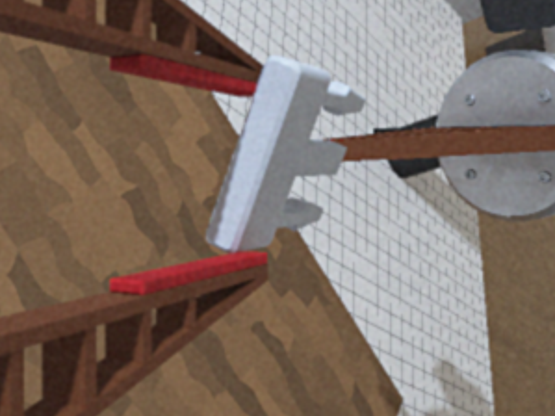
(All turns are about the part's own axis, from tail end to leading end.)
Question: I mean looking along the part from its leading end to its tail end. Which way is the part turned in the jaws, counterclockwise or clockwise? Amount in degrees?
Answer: Counterclockwise, 23°
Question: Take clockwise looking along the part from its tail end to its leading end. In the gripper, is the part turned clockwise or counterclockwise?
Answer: Clockwise
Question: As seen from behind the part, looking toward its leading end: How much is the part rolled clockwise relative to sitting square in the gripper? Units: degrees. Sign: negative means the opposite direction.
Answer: 23
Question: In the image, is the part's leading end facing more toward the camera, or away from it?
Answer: Away
